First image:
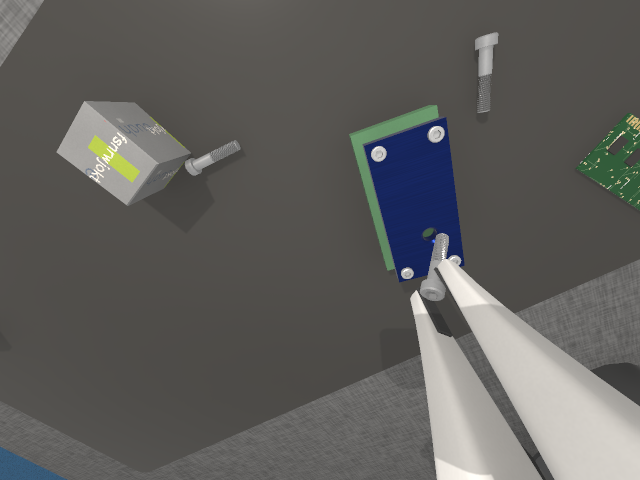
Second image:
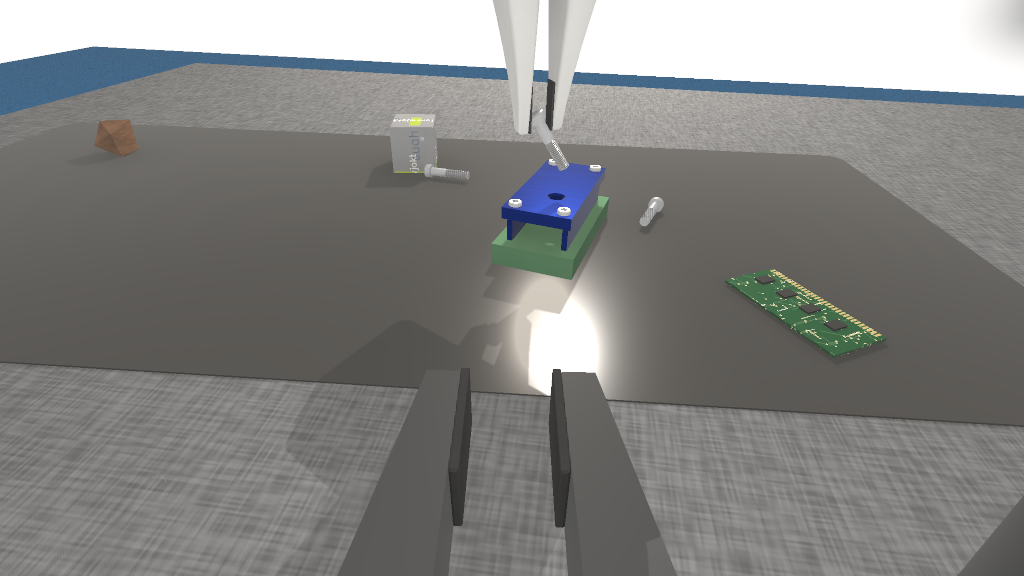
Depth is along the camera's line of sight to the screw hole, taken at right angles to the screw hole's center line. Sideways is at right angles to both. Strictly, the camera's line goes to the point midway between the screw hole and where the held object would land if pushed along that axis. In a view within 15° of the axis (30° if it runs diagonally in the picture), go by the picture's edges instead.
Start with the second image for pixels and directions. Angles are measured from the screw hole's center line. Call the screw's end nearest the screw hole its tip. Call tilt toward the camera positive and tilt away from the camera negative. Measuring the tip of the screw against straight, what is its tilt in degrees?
-7°
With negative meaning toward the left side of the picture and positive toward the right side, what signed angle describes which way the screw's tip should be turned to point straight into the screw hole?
-32°
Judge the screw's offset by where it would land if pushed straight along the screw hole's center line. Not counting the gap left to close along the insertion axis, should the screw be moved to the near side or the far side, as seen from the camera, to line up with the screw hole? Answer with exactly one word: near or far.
near
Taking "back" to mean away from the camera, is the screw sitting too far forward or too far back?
too far back
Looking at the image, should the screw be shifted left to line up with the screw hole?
Yes
